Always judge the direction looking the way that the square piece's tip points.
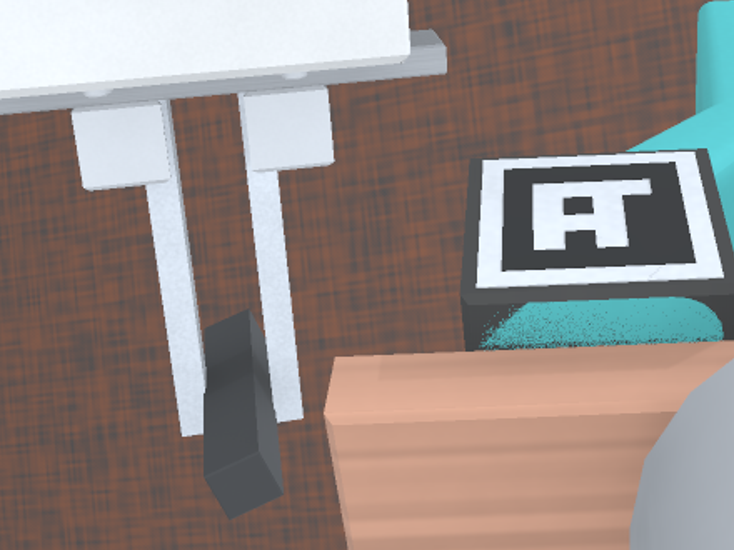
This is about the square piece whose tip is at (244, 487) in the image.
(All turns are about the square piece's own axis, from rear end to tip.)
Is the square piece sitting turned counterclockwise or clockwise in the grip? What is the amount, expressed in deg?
Clockwise, 19.1°
